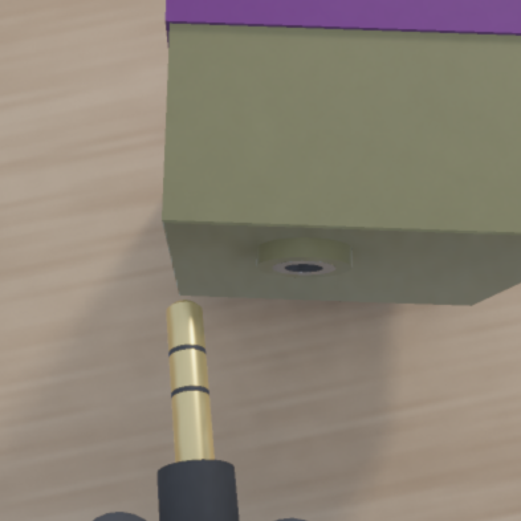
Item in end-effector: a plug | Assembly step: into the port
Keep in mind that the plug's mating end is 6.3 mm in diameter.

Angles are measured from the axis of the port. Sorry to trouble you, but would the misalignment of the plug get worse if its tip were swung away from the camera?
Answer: Yes
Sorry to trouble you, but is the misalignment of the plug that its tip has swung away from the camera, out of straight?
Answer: Yes
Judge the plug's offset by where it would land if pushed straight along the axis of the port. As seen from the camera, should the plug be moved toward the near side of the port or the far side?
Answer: far
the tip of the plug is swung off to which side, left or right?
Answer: left
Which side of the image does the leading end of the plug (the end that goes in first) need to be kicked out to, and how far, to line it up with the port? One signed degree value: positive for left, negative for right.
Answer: -7°
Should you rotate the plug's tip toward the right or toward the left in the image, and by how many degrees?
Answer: Toward the right, 7°
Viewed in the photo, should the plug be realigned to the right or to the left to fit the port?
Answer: Right
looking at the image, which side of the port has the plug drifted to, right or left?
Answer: left
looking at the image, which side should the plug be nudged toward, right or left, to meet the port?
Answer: right
